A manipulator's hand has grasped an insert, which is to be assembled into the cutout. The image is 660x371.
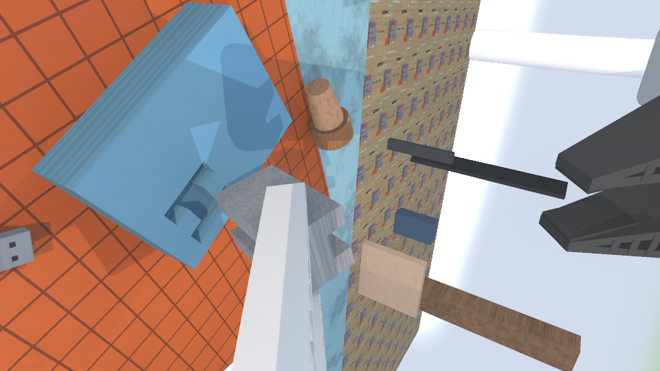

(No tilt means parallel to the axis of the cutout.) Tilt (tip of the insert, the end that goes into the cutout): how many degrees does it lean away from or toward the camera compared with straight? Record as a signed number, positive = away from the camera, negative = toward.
19°
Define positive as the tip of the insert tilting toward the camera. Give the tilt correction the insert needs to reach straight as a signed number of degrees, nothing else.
19
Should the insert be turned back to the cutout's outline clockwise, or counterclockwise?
counterclockwise
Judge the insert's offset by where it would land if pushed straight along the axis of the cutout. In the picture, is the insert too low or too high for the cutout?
It's too high in the picture.
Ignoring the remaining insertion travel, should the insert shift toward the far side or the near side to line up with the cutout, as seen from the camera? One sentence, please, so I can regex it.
It should shift toward the near side.
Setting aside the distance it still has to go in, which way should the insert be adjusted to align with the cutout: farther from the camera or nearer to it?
Nearer
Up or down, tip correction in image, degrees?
Down 10°
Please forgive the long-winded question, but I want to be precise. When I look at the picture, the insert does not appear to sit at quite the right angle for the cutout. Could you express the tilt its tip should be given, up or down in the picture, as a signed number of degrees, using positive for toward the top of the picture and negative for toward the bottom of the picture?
-10°
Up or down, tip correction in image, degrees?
Down 10°
